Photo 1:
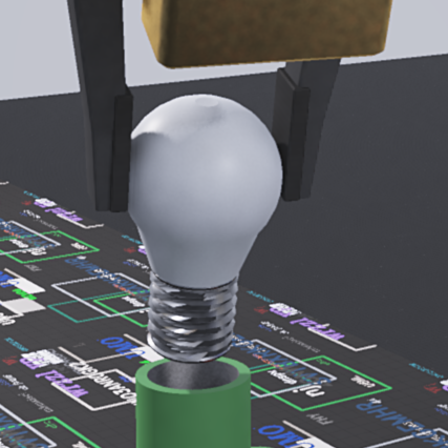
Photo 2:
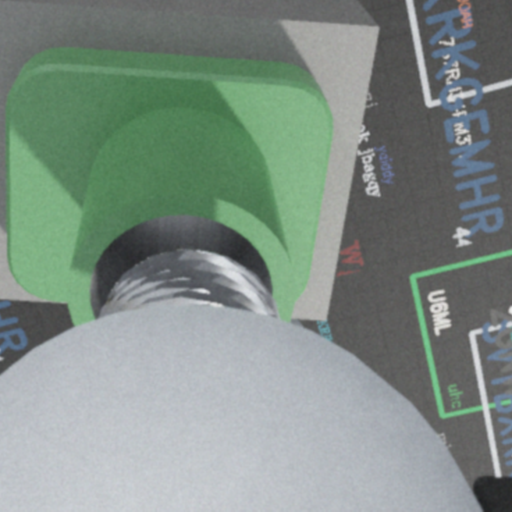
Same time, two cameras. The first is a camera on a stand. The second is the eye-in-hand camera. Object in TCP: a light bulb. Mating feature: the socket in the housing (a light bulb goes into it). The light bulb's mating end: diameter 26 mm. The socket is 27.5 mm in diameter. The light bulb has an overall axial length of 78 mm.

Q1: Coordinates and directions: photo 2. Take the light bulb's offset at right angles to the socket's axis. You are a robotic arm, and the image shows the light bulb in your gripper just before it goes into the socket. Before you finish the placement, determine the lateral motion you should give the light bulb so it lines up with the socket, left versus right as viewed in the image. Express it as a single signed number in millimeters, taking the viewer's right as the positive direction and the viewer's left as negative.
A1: -1.0 mm
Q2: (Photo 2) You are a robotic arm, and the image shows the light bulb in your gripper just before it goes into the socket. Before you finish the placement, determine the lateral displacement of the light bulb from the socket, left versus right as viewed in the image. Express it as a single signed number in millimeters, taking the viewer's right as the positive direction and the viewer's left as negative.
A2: +1.0 mm
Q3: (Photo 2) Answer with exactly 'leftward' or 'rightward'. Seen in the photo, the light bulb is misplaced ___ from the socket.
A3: rightward
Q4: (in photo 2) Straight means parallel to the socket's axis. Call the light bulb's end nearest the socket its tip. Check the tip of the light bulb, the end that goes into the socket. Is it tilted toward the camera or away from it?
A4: Away from it
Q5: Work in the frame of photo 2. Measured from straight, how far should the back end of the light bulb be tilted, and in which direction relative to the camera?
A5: 13°, away from the camera
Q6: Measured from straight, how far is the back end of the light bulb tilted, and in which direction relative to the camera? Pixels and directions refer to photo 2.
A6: 13°, toward the camera
